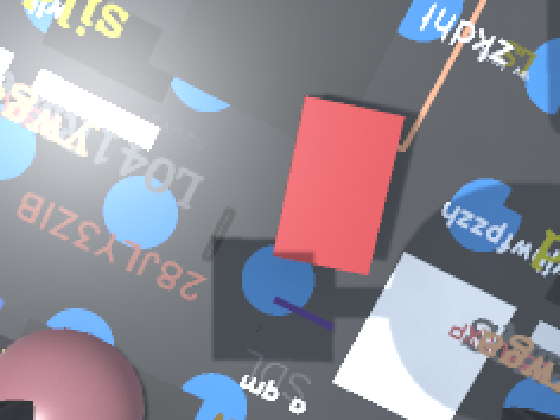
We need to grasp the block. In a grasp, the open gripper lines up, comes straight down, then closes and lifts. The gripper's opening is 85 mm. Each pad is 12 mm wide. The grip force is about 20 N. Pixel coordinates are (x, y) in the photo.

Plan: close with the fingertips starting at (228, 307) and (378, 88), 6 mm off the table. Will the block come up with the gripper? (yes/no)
yes
